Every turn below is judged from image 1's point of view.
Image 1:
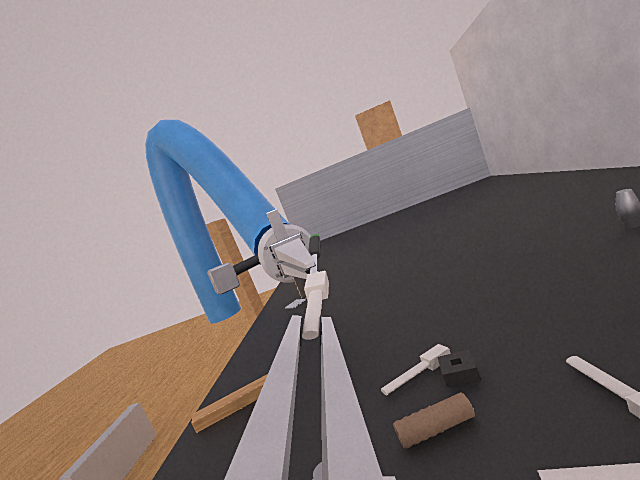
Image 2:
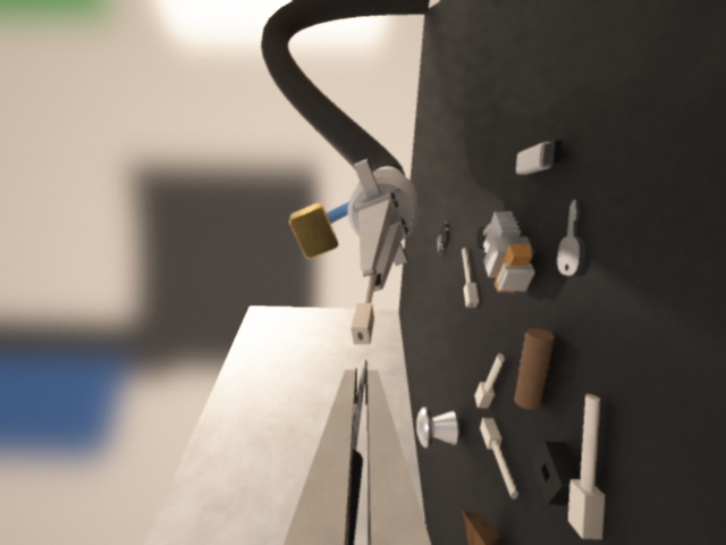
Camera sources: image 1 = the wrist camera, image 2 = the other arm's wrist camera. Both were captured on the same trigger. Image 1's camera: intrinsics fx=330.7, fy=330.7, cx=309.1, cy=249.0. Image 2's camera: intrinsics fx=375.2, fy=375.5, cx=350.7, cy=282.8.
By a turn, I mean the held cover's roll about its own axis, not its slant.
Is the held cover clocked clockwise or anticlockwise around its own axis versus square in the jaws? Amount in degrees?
17 degrees anticlockwise
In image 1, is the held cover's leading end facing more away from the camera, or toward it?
Away
